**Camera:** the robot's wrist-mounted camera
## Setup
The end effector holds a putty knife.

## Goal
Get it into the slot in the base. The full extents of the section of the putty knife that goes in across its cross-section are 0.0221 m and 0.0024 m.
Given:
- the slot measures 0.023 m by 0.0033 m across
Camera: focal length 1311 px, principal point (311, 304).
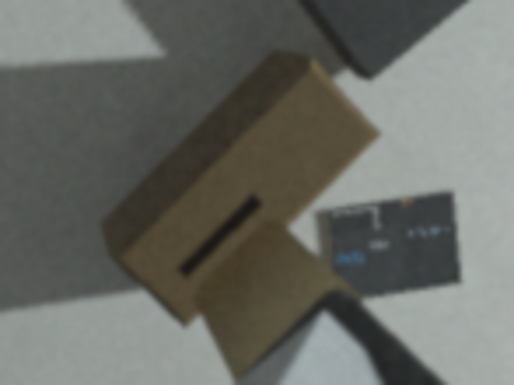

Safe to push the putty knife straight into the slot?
Yes. It's lined up and straight, so slide it straight in.
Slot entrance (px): (219, 236)
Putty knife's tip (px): (232, 254)
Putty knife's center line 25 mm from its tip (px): (252, 281)
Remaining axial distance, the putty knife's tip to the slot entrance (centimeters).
Can't tell exactly from nearly end-on: probably 0.20 to 3.10 cm. A look from the side would help.
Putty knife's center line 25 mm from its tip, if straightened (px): (252, 281)
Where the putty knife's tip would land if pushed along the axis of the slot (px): (218, 236)
